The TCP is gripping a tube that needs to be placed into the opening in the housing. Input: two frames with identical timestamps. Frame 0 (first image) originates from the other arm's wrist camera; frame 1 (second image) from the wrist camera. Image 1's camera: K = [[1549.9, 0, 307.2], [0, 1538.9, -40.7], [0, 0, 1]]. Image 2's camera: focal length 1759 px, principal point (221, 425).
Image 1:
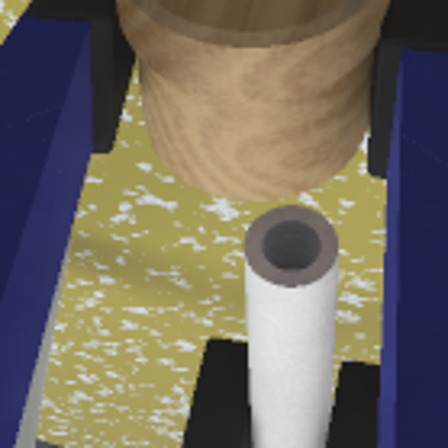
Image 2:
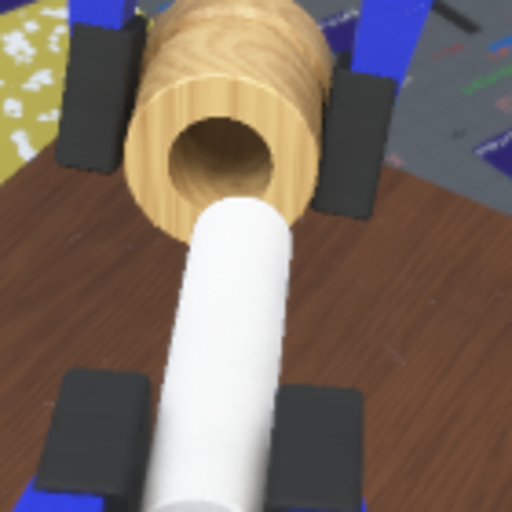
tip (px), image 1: (291, 245)
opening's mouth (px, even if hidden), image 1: (257, 107)
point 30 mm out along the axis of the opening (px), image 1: (260, 236)
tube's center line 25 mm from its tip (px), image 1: (291, 335)
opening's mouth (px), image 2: (220, 166)
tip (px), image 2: (241, 241)
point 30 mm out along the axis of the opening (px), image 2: (201, 269)
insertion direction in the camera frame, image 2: [0.08, -0.56, 0.82]
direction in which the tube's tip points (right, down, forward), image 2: [0.08, -0.56, 0.82]
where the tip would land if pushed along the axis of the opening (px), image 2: (254, 151)
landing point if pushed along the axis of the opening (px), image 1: (291, 130)
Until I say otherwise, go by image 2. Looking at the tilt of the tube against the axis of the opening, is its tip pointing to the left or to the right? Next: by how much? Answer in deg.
0.0°
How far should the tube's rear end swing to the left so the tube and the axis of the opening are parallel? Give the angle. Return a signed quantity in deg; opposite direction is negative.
0.0
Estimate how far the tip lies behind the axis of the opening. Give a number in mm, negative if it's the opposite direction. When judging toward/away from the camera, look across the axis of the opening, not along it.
-3
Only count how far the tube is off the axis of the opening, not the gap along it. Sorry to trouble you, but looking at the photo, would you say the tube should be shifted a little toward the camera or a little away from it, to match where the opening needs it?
away
